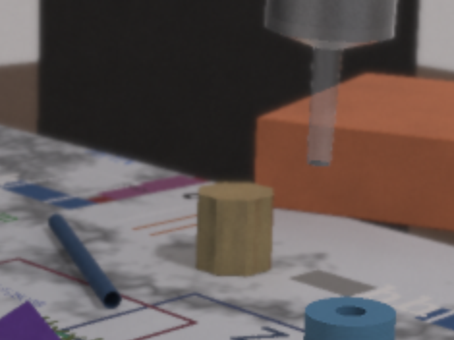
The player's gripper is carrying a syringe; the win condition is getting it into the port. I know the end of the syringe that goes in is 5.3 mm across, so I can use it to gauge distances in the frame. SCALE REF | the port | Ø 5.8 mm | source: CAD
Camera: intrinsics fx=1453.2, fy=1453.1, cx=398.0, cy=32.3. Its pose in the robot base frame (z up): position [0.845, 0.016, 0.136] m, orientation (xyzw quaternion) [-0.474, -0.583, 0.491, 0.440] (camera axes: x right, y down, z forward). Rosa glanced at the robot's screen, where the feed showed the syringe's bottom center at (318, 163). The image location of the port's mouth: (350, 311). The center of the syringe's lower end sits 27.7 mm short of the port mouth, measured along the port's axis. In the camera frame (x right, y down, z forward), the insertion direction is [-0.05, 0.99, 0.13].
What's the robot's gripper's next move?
Tilt the syringe's tail end 2° left, pivoting on its bottom. Move the syringe 7 mm right. Then push it straight in.
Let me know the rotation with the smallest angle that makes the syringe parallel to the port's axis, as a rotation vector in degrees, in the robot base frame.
[2, -1, 0]
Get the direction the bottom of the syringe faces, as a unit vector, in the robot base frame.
[-0.02, -0.04, -1.00]
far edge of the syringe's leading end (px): (319, 160)
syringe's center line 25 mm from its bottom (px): (329, 28)
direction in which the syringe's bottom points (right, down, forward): [-0.09, 0.98, 0.15]
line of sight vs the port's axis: 72°
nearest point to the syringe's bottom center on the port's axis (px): (357, 164)
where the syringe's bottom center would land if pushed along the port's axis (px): (312, 310)
